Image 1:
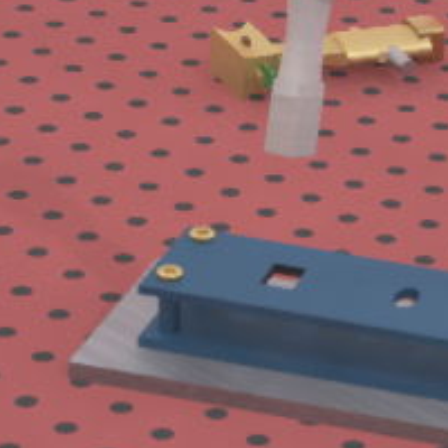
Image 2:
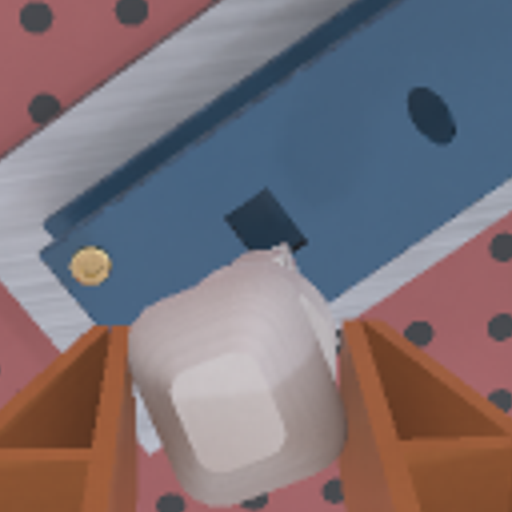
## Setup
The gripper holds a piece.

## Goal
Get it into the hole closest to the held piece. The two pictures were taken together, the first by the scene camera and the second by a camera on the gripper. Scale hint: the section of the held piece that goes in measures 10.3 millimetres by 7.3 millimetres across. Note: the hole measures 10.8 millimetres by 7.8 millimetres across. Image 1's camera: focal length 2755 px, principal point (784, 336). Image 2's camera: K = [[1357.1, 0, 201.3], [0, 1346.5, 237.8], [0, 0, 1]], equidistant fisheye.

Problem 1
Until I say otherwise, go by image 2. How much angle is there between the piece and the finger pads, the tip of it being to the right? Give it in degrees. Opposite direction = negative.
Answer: 6
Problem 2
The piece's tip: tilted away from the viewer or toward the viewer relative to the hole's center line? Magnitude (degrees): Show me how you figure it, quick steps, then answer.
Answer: Tip at (275, 290)
50 mm back along its center line: (247, 363)
If it were straight, that would be at (337, 494)
The difference has a component of 139.1 px toward the viewer
At about 9.63 px/mm, that's 139.1 / 9.63 = 14.4 mm
Its tail end leans asin(14.4 / 50) = 17° that way, so its tip points away from the viewer
Answer: Away, 17°
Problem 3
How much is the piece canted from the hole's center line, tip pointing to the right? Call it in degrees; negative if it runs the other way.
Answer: 5
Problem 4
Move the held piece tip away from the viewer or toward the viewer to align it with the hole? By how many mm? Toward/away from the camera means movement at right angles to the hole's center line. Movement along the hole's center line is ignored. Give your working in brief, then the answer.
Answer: Image 2: tip at (275, 290), hole at (266, 230)
Image 1: tip at (289, 153), hole at (283, 276)
Let g be the gap along the axis, d the offset away from image 2's camera, and s the offset to the right in image 2
s ≈ -1.4 mm
In image 2 it looks 7.5 mm out along the axis: 0.35 g + 0.94 d + 0.01 s = 7.5
In image 1 it looks 27.6 mm out along the axis: 0.89 g - 0.37 d - 0.27 s = 27.6
Solving: g = 29.4 mm, d = -2.9 mm
Answer: Away, 2.9 mm
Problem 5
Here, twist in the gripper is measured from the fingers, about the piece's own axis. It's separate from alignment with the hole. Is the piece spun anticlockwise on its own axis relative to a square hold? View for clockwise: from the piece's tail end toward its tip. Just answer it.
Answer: Yes
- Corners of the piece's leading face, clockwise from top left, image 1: (265, 152), (287, 149), (313, 155), (292, 158)
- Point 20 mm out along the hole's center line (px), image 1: (285, 197)
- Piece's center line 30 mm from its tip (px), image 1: (307, 22)
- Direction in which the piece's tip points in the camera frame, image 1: [-0.16, 0.97, 0.18]
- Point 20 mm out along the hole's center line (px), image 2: (282, 280)
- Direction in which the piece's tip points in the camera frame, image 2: [0.10, -0.09, 0.99]
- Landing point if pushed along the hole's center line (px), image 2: (251, 214)
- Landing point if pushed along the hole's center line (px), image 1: (286, 269)
